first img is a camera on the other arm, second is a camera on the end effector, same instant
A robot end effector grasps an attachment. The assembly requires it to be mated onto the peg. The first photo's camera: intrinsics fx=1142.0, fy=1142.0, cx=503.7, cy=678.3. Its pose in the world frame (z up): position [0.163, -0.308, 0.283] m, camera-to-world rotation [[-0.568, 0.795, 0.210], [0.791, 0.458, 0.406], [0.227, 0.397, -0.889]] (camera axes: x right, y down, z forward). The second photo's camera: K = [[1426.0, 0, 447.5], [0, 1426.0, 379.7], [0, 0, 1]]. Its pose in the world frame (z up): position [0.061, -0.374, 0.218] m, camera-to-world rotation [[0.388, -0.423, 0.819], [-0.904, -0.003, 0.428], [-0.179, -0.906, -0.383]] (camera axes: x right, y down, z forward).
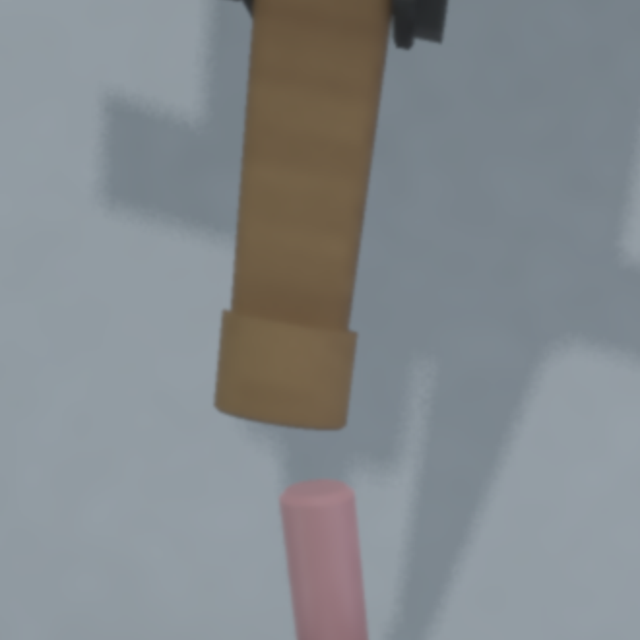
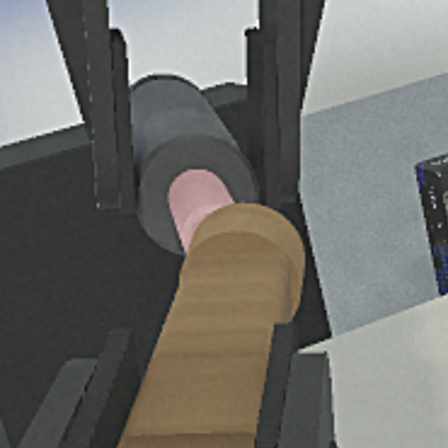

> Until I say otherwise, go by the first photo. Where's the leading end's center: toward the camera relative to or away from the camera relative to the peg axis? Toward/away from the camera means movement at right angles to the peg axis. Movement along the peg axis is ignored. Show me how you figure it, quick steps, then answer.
The first photo: leading end at (280, 418), peg at (316, 487)
The second photo: leading end at (247, 256), peg at (215, 238)
Let g be the gap along the axis, d the offset away from the first photo's camera, and s the offset to the right in the first photo
s ≈ -2.5 mm
In the first photo it looks 6.4 mm out along the axis: 0.96 g + 0.27 d = 6.4
In the second photo it looks 2.9 mm out along the axis: 0.24 g + 0.95 d - 0.19 s = 2.9
Solving: g = 6.4 mm, d = 0.9 mm
Answer: away
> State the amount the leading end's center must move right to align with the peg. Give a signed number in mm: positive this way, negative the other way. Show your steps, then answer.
Leading end at (280, 418), peg at (316, 487)
Gap along the axis ≈ 6.4 mm
Pushed straight on, it lands at (288, 487)
Its miss has a component of 27.1 px left
Scale that way ≈ 10.94 px/mm
Offset = 27.1 / 10.94 = 2.5 mm
Answer: 2.5
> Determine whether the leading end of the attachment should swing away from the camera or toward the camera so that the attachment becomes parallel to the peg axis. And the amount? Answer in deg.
6 degrees away
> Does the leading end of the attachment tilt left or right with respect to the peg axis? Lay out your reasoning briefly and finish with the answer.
Leading end at (280, 418)
30 mm back along its center line: (320, 51)
If it were straight, that would be at (234, 38)
The difference has a component of 84.3 px right
At about 12.56 px/mm, that's 84.3 / 12.56 = 6.7 mm
Its tail end leans asin(6.7 / 30) = 13° that way, so its leading end points left
Answer: left
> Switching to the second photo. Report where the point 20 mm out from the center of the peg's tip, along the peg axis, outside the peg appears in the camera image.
(236, 286)
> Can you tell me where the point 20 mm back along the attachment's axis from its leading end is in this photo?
(228, 337)
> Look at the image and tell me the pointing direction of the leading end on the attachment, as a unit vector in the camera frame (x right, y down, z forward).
[-0.04, -0.44, 0.90]
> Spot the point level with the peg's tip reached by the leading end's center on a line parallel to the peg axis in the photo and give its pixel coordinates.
(240, 242)
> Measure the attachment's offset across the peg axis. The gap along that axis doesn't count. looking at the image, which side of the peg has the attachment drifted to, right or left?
right
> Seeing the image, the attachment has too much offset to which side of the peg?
The right
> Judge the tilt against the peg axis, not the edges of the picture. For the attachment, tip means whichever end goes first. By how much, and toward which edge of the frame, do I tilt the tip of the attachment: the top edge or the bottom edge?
7° toward the bottom edge
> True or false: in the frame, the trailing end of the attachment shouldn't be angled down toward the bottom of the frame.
True
